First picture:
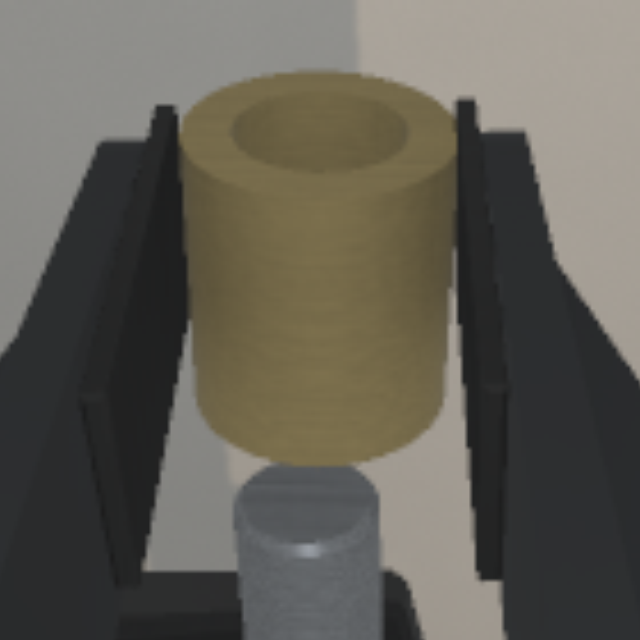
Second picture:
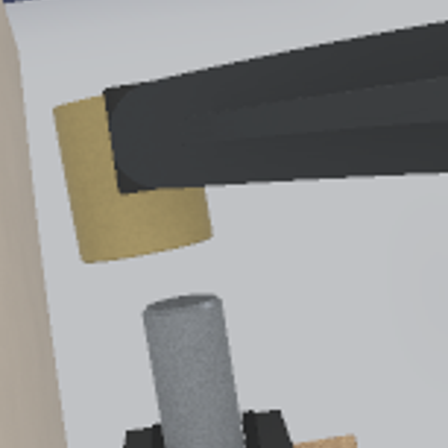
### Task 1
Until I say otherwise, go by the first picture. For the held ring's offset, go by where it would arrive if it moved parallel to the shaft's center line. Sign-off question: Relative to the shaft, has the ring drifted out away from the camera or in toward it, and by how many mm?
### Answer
Out away from the camera, 3.0 mm
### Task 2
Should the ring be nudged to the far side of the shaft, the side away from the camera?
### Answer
No
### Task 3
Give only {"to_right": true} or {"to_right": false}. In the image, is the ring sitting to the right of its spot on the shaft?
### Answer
{"to_right": true}
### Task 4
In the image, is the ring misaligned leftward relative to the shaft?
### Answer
No
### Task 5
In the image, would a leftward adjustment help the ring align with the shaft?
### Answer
Yes
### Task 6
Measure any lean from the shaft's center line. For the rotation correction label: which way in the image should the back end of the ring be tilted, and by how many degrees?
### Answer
Left, 2°
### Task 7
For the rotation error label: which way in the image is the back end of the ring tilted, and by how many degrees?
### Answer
Right, 2°
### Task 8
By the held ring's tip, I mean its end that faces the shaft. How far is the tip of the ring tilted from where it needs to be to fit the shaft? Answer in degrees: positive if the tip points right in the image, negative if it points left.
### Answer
-2°
